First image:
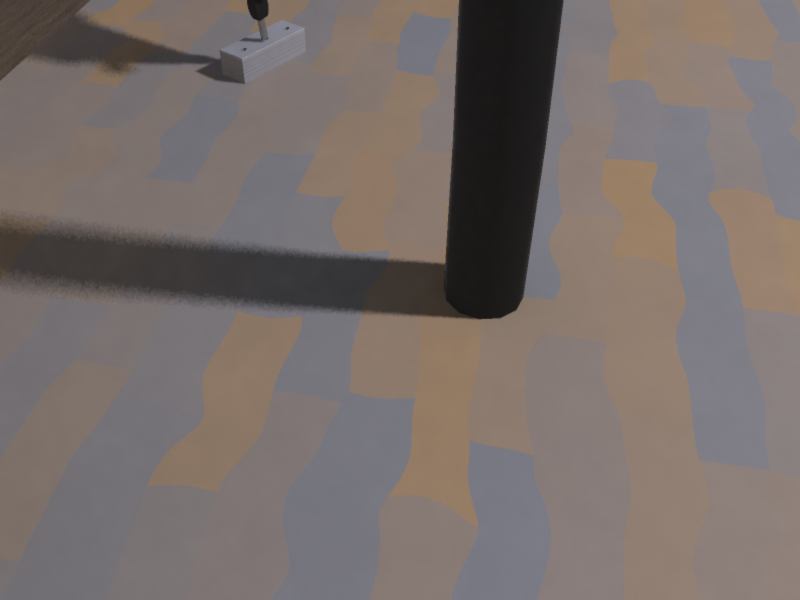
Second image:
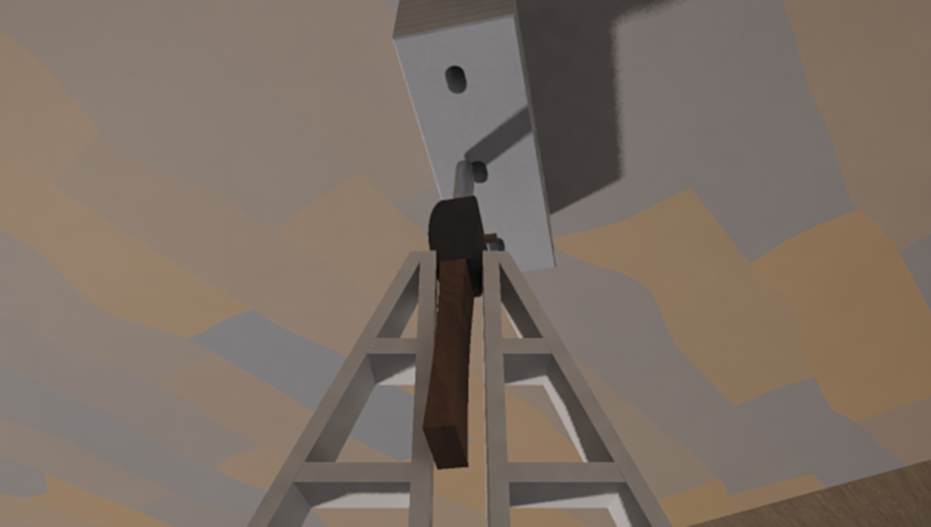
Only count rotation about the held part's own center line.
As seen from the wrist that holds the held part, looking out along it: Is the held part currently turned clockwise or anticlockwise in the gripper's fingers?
anticlockwise
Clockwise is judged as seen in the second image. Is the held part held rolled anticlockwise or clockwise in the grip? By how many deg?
anticlockwise, 11°
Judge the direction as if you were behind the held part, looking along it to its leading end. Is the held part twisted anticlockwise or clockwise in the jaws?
anticlockwise
